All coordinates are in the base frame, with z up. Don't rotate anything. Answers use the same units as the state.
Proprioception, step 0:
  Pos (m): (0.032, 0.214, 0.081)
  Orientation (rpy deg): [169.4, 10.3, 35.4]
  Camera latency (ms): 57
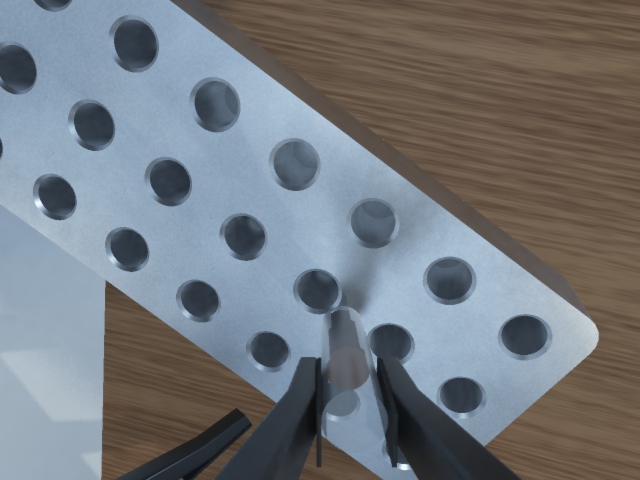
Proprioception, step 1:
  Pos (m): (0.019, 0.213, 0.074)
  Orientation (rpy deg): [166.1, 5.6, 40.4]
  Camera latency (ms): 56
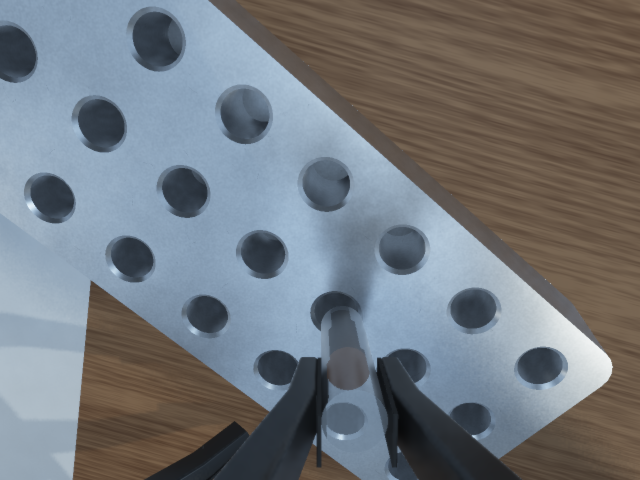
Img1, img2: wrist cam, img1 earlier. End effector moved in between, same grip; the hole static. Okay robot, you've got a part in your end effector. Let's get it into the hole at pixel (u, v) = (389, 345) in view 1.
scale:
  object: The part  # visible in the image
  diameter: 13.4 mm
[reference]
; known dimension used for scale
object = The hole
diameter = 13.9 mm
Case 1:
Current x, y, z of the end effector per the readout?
(0.019, 0.213, 0.074)
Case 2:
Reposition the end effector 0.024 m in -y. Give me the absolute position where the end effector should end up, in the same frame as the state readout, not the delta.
(0.019, 0.189, 0.074)
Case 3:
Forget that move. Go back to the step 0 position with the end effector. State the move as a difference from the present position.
(0.013, 0.001, 0.007)
